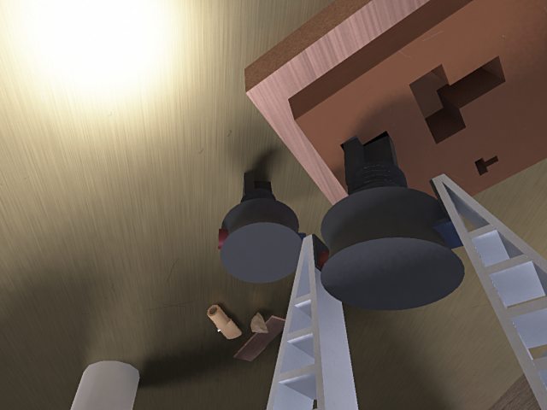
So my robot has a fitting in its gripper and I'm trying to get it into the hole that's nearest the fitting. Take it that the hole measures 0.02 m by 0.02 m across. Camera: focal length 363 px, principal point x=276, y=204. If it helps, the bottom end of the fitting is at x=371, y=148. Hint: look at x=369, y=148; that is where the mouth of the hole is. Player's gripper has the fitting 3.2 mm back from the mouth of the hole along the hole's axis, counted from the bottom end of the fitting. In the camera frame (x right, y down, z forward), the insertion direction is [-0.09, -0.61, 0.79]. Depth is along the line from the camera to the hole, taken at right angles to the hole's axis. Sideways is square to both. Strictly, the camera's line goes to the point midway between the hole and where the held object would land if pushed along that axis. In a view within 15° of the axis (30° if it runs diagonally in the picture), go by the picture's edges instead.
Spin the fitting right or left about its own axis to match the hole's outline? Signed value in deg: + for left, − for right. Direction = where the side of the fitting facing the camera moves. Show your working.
Across its tip, its midline runs from x=353, y=156 to x=390, y=139
Matched to the hole, that would run from x=353, y=155 to x=390, y=140
So it's rolled about 2° left
Answer: -2
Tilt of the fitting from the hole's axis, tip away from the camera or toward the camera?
toward
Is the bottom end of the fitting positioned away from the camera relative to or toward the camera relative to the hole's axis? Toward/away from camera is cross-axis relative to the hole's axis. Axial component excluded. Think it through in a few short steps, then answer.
Tip at x=371, y=148, hole at x=369, y=148
Gap along the axis ≈ 3.2 mm
Pushed straight in, it lands at x=369, y=144
Its miss has a component of 3.6 px toward the camera
Scale that way ≈ 1.84 px/mm
Offset = 3.6 / 1.84 = 2.0 mm
Answer: toward
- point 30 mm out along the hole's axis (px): x=392, y=186
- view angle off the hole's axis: 35°
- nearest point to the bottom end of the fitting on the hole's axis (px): x=371, y=152
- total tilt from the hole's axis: 15°
